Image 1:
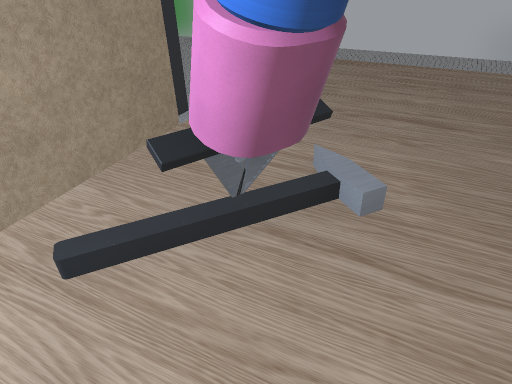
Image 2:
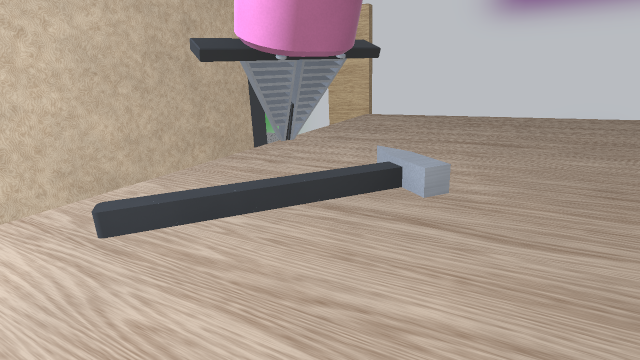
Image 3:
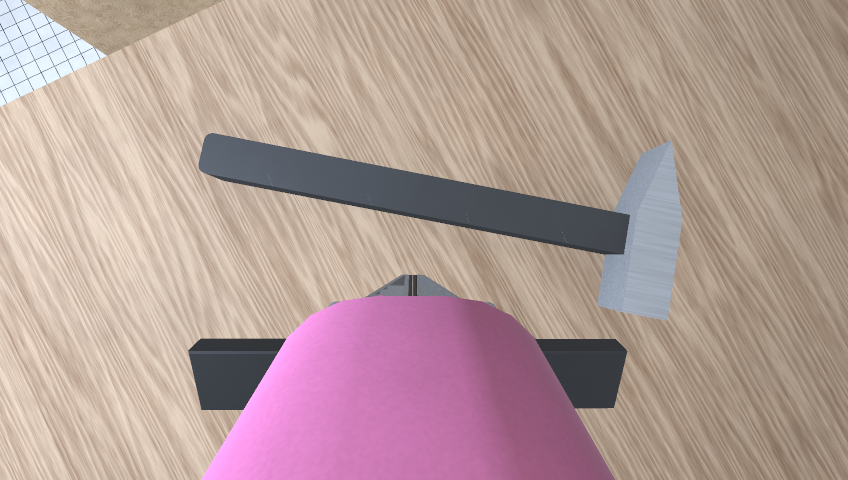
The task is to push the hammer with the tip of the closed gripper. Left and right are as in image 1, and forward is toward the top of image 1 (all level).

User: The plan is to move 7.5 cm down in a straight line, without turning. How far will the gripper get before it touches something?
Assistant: About 5.8 cm
